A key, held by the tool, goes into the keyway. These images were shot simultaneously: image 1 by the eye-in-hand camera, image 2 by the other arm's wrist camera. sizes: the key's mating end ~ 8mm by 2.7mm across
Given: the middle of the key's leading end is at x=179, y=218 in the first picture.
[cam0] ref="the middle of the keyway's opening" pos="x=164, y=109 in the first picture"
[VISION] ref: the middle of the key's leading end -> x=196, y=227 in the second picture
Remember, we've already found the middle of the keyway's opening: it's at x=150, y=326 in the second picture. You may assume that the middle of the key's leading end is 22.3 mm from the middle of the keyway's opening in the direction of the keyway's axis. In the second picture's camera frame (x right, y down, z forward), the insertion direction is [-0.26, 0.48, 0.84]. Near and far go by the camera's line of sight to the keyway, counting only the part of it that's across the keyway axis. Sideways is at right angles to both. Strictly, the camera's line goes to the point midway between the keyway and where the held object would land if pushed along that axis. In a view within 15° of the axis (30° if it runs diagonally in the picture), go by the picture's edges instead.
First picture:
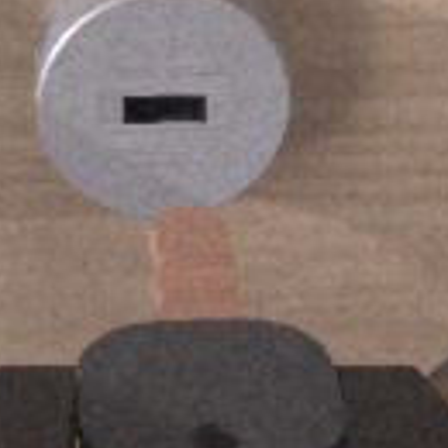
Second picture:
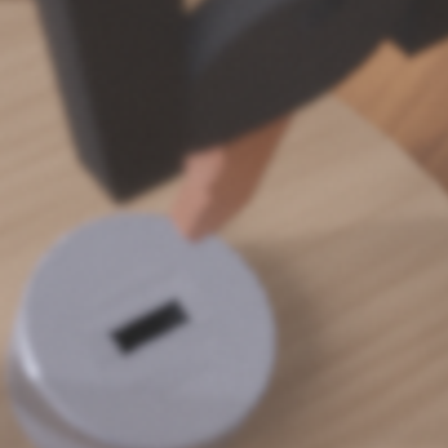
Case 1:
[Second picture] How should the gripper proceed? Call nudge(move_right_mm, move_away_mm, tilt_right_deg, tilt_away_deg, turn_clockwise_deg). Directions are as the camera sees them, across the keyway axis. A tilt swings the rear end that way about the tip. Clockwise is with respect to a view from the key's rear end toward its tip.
nudge(0.0, 0.1, 0, 0, 0)
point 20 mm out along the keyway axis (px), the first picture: x=179, y=205
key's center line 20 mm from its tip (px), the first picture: x=197, y=337
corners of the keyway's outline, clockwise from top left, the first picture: x=122, y=96, x=206, y=93, x=206, y=121, x=123, y=124
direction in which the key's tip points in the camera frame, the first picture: [-0.06, -0.47, 0.88]
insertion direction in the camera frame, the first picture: [-0.06, -0.47, 0.88]
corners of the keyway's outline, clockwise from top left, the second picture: x=106, y=332, x=176, y=296, x=193, y=321, x=123, y=358
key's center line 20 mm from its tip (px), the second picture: x=251, y=111
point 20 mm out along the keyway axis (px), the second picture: x=191, y=237
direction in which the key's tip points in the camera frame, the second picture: [-0.26, 0.48, 0.84]
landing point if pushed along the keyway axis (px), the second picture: x=150, y=328
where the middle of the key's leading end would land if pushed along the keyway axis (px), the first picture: x=163, y=110
